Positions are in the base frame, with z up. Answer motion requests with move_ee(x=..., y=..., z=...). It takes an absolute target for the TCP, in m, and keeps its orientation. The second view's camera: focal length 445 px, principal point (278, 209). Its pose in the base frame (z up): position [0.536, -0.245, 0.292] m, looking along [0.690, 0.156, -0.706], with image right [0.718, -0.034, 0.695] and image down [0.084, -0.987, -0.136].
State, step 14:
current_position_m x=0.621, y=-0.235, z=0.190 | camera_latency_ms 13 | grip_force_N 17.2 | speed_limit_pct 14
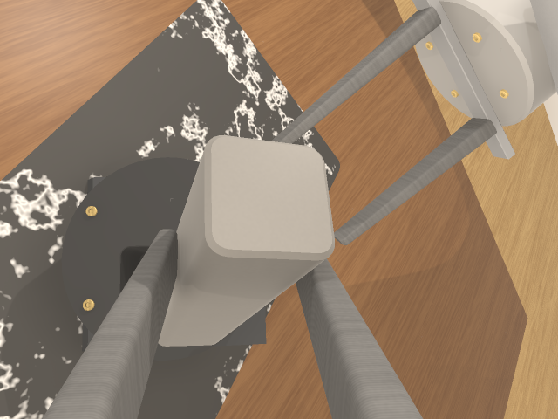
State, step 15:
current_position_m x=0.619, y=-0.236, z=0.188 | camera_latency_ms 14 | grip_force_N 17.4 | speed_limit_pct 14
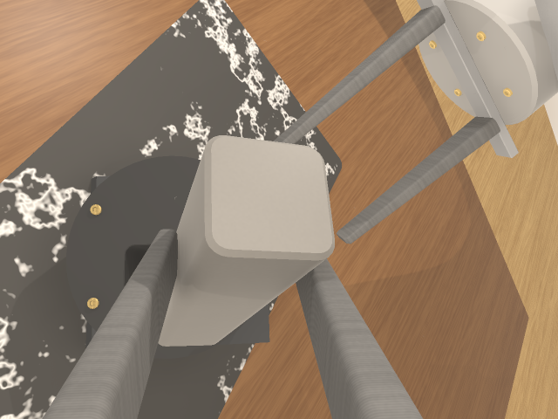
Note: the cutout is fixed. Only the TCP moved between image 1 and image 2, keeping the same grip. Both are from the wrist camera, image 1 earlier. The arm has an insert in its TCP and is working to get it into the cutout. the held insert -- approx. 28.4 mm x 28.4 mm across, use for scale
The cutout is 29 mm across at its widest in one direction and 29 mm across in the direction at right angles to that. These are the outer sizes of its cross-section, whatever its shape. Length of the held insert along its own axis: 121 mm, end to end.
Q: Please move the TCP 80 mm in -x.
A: move_ee(x=0.539, y=-0.236, z=0.188)
